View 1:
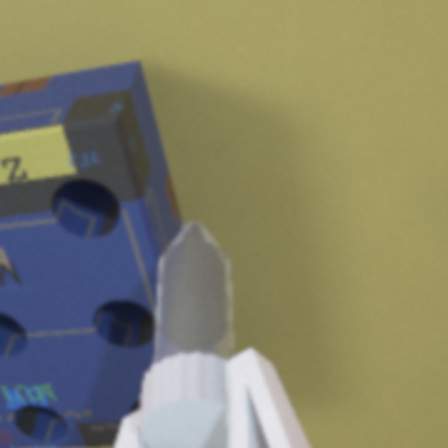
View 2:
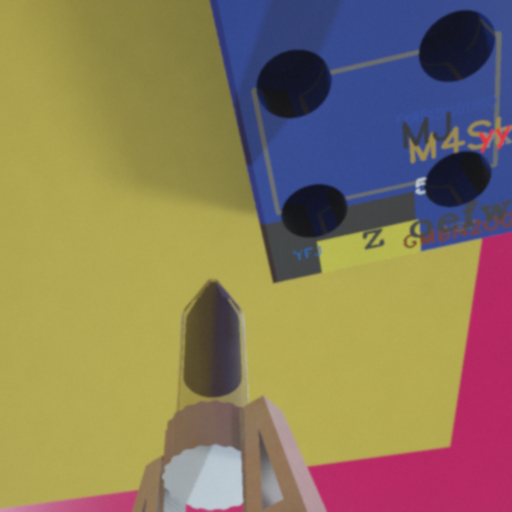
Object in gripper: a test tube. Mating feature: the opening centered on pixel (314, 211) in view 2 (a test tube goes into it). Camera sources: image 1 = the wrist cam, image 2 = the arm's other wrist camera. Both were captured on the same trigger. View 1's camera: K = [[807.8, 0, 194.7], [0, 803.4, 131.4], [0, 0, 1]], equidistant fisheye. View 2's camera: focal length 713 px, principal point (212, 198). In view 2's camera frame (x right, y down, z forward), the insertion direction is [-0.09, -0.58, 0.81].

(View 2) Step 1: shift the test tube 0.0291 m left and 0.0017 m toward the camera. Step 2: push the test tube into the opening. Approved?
No. That move goes the wrong way. Tilt the test tube's back end 4° right and 5° away from the camera, pivoting on its tip. Shift the test tube 0.0291 m right and 0.0017 m toward the camera. Then slide it straight in.
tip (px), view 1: (194, 227)
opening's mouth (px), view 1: (85, 209)
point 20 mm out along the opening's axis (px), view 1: (68, 257)
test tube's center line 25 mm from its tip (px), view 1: (194, 307)
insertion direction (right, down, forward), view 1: [0.09, -0.46, 0.88]
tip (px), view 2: (212, 284)
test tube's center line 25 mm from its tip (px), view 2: (212, 357)
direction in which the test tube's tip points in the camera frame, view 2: [0.00, -0.52, 0.85]
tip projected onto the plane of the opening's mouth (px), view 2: (207, 240)
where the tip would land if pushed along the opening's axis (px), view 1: (200, 187)

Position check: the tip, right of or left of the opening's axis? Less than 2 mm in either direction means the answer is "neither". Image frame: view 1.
right

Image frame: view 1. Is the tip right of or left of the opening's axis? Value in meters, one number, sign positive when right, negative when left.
0.0252
